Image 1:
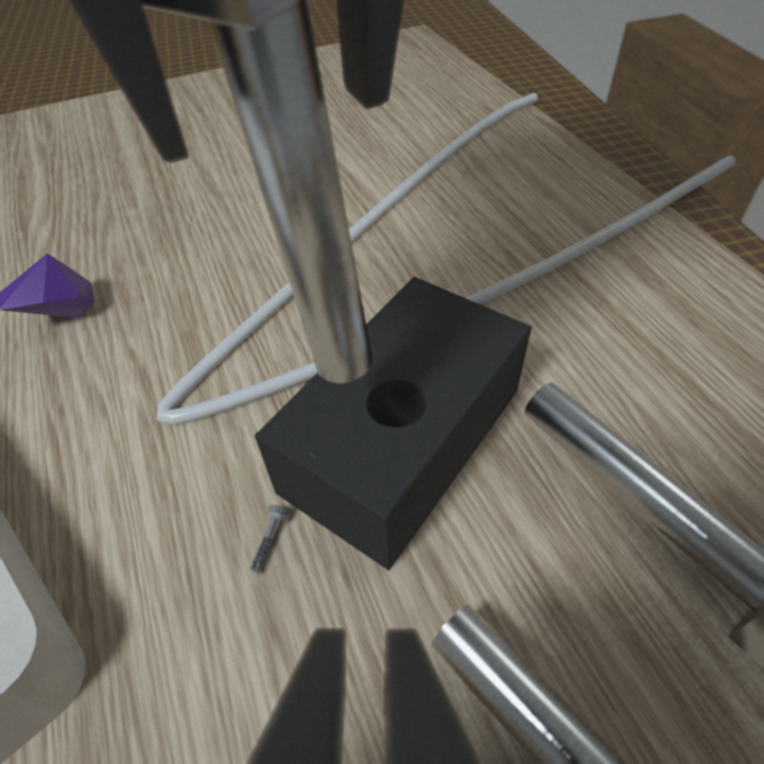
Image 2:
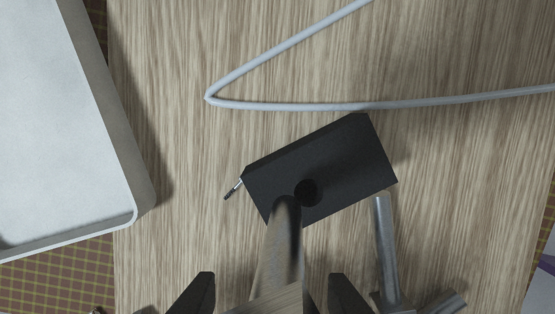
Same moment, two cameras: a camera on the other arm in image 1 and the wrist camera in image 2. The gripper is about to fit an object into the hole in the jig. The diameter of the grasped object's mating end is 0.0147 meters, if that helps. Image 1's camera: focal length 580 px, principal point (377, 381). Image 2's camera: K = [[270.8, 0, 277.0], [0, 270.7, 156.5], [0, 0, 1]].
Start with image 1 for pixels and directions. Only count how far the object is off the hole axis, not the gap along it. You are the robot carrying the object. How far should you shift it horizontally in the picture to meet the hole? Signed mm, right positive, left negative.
+13.4 mm

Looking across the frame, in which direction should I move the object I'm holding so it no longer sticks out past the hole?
To the right.

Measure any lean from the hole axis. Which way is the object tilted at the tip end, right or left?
Right

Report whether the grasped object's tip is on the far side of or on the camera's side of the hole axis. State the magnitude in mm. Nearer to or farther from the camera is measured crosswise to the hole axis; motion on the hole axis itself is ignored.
5.8 mm to the camera's side

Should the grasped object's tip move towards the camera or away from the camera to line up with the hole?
Away

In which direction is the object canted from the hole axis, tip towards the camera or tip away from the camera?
Away

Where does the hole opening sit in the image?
(396, 402)

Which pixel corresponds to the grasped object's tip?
(343, 359)

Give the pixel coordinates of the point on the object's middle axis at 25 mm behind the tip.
(325, 287)

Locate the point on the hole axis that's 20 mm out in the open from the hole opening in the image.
(394, 357)

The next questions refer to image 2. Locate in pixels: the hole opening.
(308, 193)

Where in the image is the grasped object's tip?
(286, 208)

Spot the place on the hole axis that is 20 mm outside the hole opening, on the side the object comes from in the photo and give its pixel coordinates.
(313, 204)

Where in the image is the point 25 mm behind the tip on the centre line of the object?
(284, 229)

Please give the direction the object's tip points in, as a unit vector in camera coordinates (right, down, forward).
[0.06, -0.16, 0.99]

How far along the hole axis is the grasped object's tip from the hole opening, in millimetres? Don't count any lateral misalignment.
27.1 mm

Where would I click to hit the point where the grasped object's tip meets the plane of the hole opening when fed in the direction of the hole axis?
(284, 193)

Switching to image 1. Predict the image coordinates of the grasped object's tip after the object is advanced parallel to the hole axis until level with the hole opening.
(351, 422)

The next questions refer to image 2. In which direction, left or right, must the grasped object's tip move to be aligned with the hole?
Right
